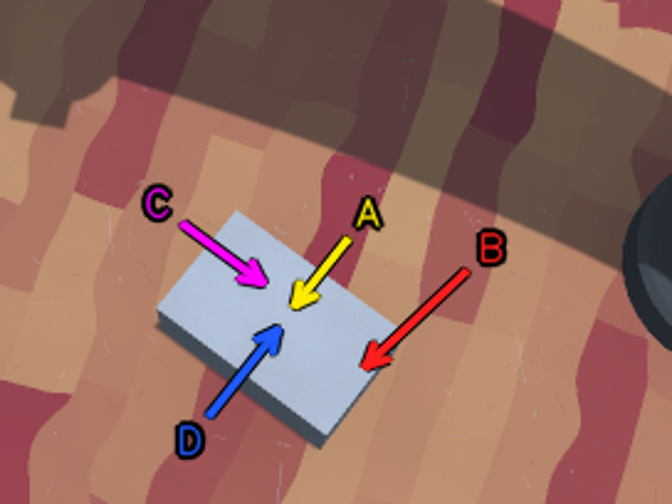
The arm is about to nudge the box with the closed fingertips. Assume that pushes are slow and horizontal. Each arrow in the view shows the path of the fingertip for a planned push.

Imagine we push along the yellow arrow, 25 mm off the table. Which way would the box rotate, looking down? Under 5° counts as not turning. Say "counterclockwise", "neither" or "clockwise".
neither

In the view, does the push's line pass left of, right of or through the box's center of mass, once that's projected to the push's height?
Through it

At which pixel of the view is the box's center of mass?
[279, 331]

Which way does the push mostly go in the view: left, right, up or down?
down
